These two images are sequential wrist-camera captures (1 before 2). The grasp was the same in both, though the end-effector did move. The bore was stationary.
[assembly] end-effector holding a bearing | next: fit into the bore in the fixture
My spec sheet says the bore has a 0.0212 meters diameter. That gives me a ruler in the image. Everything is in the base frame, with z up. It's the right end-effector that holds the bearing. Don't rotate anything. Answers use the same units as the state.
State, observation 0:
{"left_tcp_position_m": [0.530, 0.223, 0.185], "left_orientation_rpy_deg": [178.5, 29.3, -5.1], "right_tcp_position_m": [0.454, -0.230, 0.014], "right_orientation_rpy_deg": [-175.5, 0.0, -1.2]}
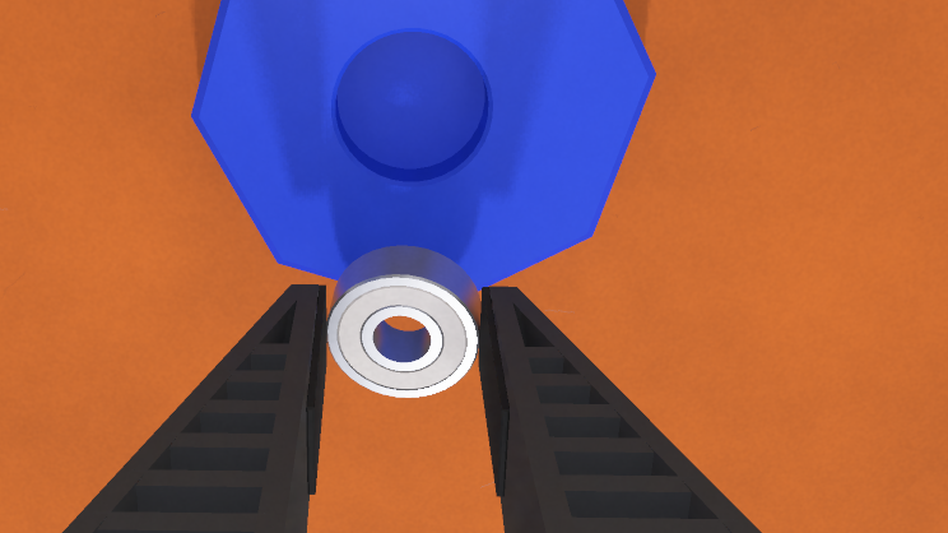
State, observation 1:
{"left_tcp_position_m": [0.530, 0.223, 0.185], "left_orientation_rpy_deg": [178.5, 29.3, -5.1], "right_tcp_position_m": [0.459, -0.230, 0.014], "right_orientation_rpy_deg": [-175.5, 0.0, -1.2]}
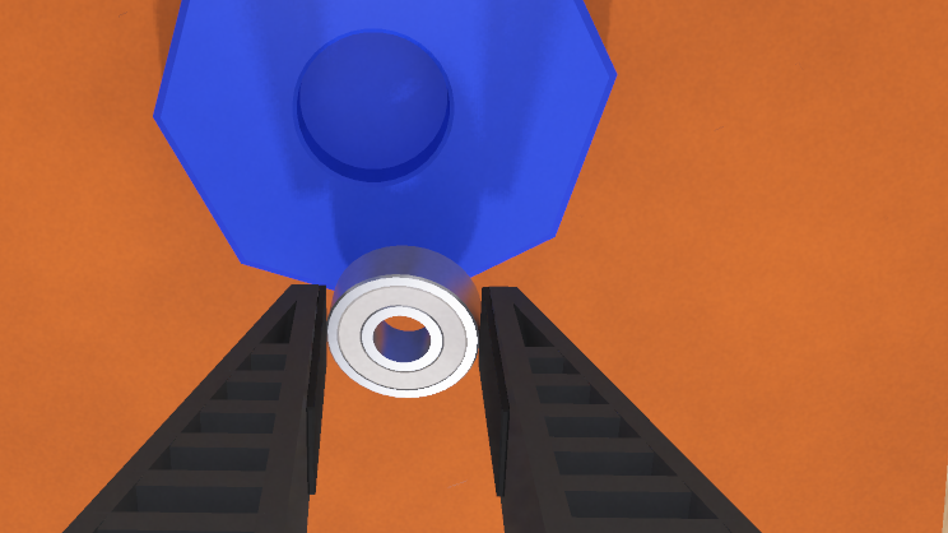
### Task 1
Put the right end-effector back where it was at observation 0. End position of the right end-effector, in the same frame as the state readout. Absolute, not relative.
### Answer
[0.454, -0.230, 0.014]

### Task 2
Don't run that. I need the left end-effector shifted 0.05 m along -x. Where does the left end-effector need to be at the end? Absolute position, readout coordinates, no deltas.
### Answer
[0.480, 0.223, 0.185]
